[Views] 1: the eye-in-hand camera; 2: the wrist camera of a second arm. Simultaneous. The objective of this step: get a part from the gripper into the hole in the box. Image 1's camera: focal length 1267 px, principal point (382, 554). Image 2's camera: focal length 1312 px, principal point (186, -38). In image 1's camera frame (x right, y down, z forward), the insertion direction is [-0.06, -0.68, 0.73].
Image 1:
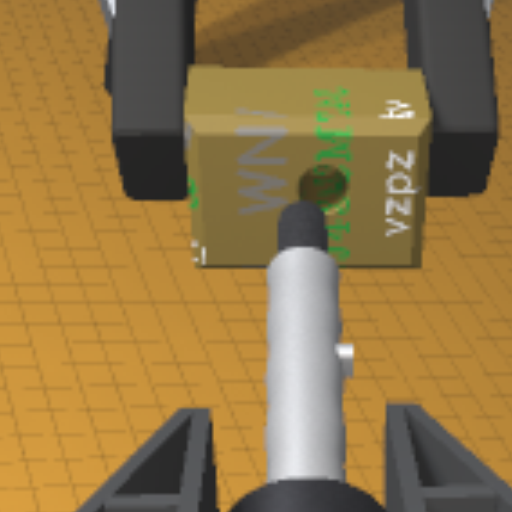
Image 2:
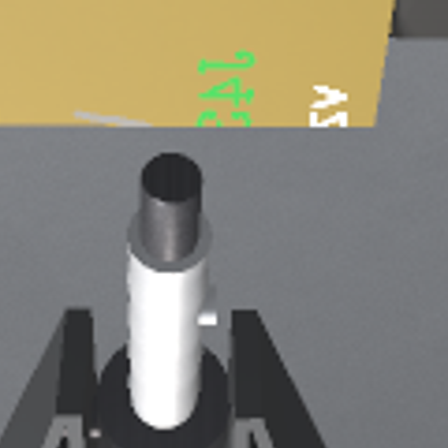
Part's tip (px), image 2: (171, 177)
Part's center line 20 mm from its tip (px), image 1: (304, 336)
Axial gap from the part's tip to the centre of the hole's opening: 12.0 mm
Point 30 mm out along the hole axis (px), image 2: (197, 279)
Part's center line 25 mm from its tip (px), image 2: (167, 307)
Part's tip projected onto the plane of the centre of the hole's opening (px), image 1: (301, 172)
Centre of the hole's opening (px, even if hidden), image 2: (205, 62)
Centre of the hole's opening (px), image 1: (323, 190)
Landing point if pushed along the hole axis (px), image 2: (173, 82)
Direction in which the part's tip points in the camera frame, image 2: [0.03, -0.66, -0.75]

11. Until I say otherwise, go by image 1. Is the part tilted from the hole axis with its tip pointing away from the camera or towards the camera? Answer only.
Towards

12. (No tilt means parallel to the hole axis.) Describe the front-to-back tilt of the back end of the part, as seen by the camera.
Leaning away from the camera
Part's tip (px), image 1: (302, 219)

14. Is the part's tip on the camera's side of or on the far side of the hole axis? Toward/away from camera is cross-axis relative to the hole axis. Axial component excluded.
Camera's side

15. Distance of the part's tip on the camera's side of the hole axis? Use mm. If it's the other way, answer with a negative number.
2.5
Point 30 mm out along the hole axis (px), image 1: (331, 322)

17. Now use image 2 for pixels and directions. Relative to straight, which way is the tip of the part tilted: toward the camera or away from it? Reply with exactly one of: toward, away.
toward

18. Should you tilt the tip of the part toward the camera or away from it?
away
